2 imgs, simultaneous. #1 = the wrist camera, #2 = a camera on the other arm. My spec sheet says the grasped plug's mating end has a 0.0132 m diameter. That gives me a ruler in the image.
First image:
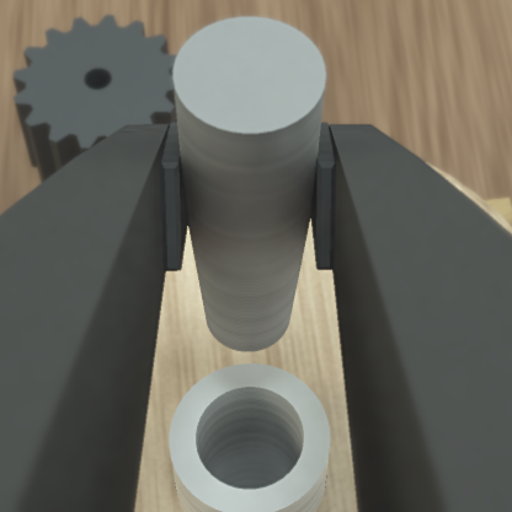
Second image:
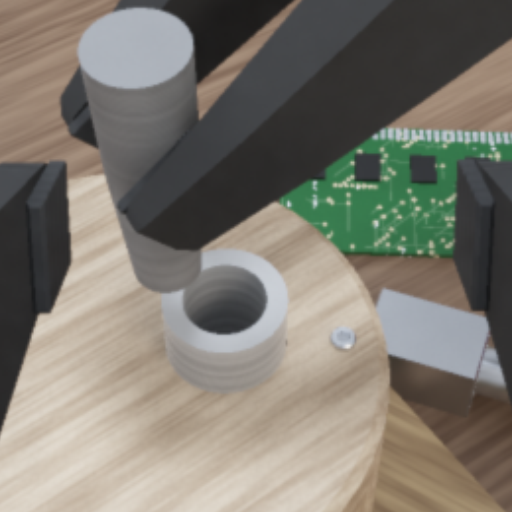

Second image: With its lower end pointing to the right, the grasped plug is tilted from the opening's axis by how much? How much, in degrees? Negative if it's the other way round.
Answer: +2.0
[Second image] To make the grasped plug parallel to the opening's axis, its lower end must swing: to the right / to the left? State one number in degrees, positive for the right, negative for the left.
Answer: -2.0
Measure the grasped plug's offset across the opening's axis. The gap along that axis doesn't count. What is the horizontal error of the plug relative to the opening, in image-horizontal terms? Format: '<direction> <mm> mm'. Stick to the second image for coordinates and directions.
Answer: left 8 mm
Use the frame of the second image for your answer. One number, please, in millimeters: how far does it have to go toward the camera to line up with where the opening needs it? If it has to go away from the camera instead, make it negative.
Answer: -4 mm
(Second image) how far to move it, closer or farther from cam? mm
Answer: farther, 4 mm
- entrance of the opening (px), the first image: (249, 436)
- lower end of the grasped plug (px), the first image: (248, 314)
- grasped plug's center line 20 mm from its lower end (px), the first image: (248, 222)
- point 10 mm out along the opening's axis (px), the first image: (249, 404)
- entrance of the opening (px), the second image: (224, 299)
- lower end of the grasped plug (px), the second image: (168, 265)
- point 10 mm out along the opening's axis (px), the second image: (223, 261)
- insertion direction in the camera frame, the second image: [-0.04, 0.64, 0.77]
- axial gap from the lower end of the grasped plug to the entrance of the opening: 15 mm
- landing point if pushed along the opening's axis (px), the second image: (173, 323)
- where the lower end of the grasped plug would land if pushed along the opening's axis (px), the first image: (249, 369)
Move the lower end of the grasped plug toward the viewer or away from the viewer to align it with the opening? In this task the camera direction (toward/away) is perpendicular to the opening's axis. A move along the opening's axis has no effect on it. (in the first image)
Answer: toward
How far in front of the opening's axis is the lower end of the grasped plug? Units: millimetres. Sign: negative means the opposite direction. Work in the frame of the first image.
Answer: -9
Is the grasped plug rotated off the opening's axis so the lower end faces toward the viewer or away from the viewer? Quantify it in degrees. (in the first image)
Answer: toward, 1.8°
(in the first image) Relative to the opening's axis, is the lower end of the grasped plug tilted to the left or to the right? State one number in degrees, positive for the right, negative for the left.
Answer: -0.8
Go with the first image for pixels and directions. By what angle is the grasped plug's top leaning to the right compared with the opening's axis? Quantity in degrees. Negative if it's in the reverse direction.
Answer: +0.8
